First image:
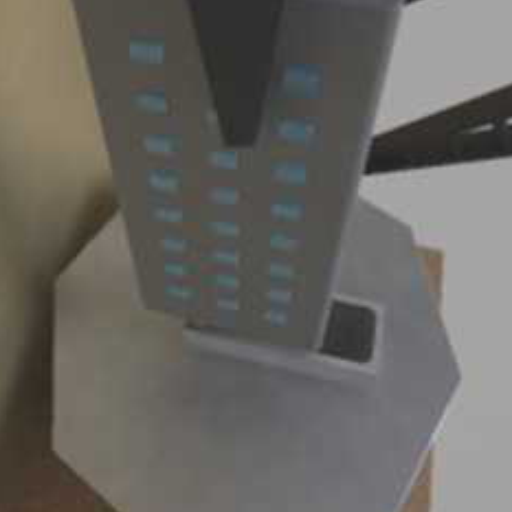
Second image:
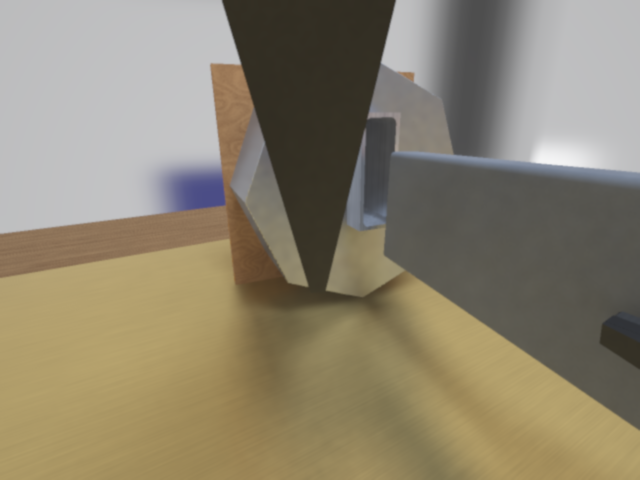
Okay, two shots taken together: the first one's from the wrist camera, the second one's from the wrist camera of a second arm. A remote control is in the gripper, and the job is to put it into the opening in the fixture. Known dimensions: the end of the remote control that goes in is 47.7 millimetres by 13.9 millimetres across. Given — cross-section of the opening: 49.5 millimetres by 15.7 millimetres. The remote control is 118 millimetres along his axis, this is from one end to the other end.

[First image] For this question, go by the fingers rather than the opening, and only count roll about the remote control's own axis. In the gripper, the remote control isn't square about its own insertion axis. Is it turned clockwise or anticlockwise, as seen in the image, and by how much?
clockwise, 16°

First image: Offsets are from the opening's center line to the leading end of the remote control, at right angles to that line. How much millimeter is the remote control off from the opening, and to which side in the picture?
13.9 mm to the left

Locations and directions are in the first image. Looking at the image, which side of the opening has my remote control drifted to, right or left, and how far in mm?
Left, 13.9 mm

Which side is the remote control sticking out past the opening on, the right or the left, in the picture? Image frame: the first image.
left

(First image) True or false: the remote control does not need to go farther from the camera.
False

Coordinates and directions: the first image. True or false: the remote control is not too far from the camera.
True

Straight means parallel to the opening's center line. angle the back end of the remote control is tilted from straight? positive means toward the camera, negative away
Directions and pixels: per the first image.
-3°
